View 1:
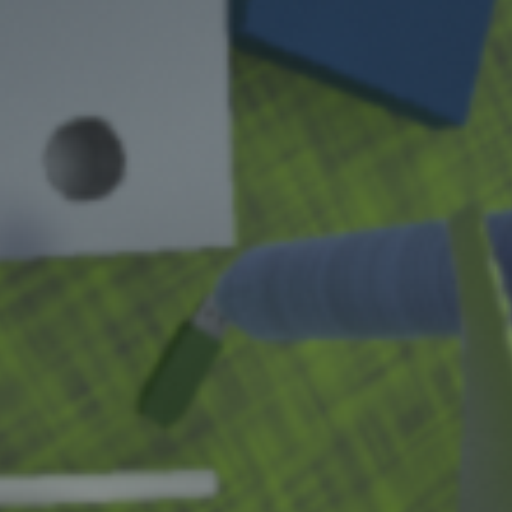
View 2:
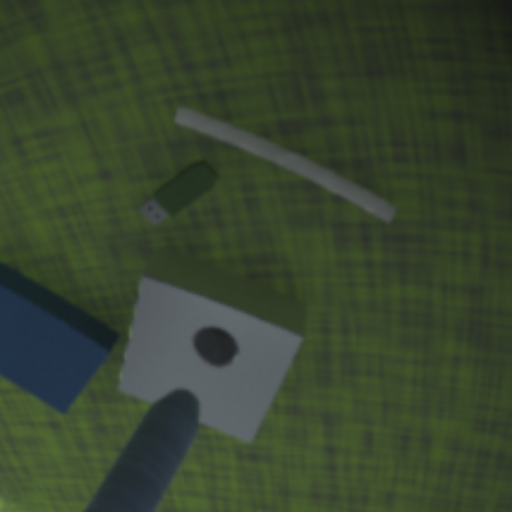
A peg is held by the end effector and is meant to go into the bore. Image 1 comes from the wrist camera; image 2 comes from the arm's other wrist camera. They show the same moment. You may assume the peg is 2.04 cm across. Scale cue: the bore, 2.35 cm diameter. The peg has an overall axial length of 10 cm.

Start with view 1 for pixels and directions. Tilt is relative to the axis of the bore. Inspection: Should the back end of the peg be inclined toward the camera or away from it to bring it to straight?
The back end should be inclined 7° toward the camera.
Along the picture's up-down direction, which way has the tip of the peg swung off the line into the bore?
Downward
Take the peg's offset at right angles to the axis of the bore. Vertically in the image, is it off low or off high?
Low
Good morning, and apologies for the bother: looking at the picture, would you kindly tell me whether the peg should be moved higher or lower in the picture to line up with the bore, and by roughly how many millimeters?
Higher, by 33.5 mm
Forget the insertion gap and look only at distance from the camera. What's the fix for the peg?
Move it toward the camera.
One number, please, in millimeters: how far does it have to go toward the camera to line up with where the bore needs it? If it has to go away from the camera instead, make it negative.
+7.0 mm
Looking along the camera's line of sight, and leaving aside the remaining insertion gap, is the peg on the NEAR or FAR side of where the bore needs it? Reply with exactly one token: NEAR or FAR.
FAR
